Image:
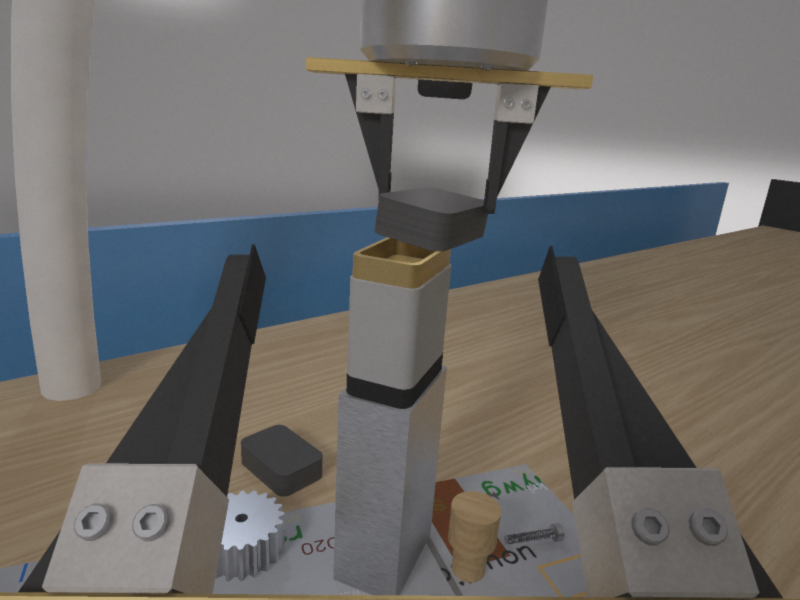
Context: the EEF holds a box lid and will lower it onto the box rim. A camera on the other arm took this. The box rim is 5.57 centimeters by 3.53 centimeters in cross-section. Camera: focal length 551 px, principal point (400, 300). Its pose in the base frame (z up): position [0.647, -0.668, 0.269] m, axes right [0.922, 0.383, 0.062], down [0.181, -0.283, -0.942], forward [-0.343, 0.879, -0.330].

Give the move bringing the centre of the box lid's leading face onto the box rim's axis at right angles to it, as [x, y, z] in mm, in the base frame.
[-9.2, -12.9, 0.0]

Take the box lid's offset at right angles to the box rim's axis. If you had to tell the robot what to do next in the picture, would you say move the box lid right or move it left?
I'd say move it left.

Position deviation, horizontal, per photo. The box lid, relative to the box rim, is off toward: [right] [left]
Right

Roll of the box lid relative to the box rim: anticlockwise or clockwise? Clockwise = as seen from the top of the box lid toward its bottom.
clockwise

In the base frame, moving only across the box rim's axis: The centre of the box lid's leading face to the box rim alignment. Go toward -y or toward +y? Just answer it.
-y

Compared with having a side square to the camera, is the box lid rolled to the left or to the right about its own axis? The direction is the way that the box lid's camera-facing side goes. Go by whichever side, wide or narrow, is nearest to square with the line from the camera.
left

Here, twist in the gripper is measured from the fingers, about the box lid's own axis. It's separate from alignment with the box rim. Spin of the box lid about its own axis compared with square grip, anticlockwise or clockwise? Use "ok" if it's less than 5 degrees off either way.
clockwise

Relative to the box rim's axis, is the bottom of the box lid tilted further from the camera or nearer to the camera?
further

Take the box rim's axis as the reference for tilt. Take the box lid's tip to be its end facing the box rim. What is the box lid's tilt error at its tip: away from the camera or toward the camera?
The tip is off by 2° away from the camera.

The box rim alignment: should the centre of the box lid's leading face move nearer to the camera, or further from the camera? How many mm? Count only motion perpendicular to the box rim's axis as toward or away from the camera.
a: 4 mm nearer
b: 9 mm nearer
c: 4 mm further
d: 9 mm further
b
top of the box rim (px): (405, 248)
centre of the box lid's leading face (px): (431, 233)
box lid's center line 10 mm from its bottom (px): (434, 215)
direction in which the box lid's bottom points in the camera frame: [-0.16, 0.92, 0.36]
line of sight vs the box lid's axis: 76 degrees
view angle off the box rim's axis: 76 degrees
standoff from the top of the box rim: 7 mm
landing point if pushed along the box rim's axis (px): (430, 246)
